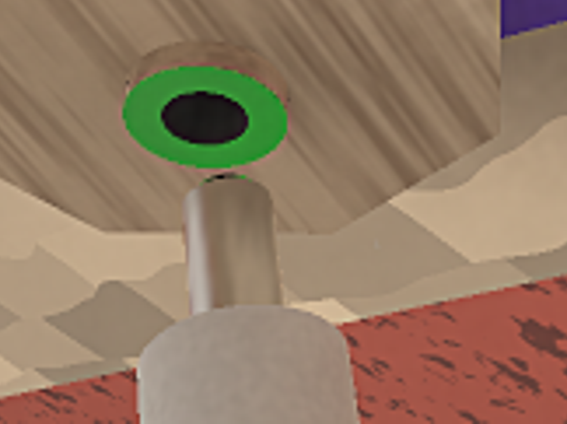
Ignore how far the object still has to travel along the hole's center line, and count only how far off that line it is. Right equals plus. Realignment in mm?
-1.7 mm

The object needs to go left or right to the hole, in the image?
Left

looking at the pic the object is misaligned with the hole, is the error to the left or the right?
to the right

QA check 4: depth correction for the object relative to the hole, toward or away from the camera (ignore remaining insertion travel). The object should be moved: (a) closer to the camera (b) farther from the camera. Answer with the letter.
b

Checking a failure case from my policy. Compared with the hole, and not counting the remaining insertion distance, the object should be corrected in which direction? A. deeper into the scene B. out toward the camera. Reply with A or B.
A

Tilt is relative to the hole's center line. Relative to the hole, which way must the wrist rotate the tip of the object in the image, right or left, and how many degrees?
Right, 9 degrees

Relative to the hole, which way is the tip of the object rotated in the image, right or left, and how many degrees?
Left, 9 degrees
